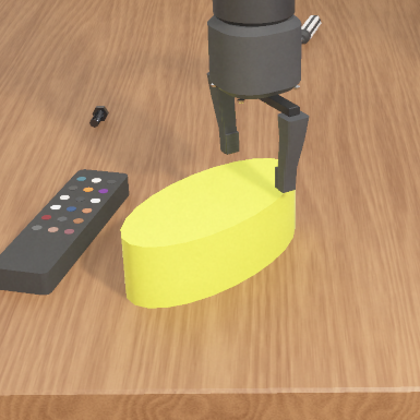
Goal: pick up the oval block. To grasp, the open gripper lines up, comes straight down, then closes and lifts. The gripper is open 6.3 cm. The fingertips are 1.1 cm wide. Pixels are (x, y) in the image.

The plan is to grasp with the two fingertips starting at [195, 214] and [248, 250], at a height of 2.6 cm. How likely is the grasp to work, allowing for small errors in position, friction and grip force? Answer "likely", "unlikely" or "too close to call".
unlikely
